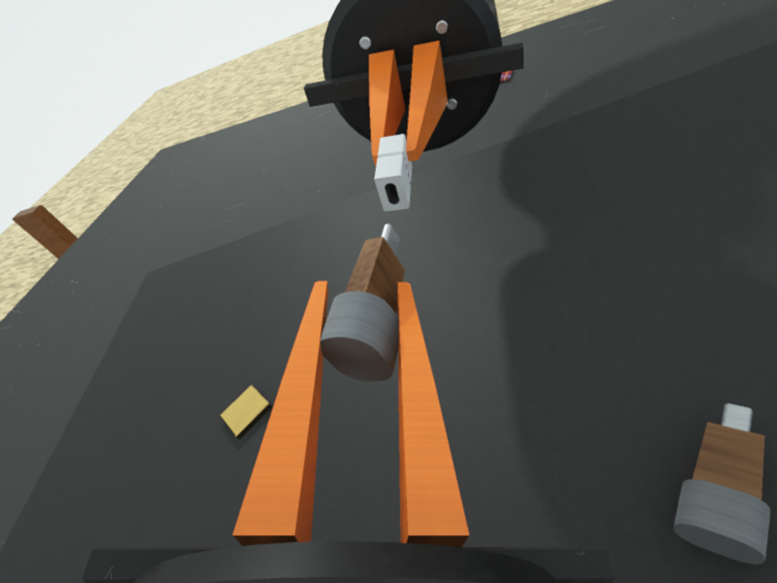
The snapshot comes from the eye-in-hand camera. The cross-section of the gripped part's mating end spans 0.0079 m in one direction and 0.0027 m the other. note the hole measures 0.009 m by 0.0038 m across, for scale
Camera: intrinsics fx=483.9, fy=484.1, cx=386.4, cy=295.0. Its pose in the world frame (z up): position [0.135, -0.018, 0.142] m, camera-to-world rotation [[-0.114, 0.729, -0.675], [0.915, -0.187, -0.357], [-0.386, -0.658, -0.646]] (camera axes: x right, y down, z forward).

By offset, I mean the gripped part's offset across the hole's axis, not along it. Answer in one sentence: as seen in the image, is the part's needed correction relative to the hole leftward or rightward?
Its needed correction is leftward.

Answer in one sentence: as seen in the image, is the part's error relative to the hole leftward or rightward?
Its error is rightward.

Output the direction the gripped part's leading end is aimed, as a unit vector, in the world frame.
[-0.99, 0.13, 0.07]

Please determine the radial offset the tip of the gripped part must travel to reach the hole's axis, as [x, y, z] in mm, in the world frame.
[0.4, 0.7, 4.2]

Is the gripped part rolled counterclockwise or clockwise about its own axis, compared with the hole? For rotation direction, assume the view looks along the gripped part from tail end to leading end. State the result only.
counterclockwise

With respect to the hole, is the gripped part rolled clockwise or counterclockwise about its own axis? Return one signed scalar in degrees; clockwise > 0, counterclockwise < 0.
-13

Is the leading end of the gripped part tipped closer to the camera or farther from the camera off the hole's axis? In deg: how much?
closer, 2°

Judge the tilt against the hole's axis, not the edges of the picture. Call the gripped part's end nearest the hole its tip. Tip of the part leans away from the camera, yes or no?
No

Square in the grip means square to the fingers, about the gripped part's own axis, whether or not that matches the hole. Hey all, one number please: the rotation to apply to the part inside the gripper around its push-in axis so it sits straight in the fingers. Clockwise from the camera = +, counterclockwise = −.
28°

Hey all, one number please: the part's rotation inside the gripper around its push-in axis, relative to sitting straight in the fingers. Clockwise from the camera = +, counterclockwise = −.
-28°

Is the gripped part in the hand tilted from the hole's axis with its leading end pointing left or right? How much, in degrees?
right, 7°

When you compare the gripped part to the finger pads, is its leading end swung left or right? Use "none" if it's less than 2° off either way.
right

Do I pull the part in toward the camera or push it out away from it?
Pull it in toward the camera, 4 mm.

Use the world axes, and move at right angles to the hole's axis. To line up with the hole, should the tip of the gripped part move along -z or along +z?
+z

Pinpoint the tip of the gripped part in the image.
x=392, y=232

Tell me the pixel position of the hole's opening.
x=392, y=193

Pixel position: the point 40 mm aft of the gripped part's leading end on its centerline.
x=362, y=337

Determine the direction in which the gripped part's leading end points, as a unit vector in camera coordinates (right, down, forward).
[0.21, -0.79, 0.58]

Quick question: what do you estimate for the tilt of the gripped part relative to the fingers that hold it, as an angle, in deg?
13°

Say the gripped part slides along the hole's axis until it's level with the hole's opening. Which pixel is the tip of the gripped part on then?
x=395, y=203

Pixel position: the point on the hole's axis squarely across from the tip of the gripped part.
x=389, y=222
